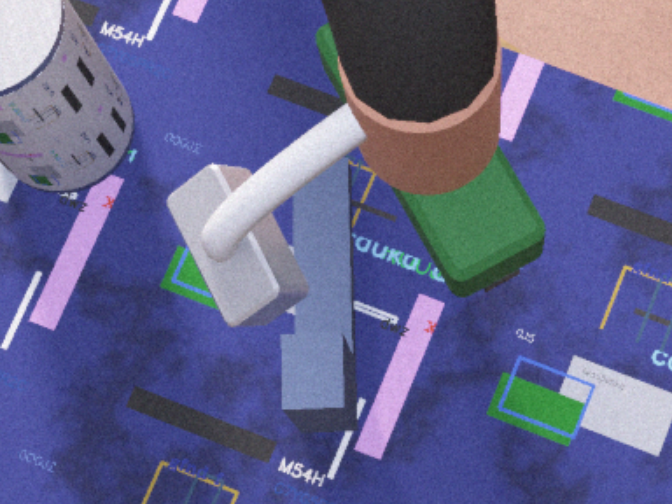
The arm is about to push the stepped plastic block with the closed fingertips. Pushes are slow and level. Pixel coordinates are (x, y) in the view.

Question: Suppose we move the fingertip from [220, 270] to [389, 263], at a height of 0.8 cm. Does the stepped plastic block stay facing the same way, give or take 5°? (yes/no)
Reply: no
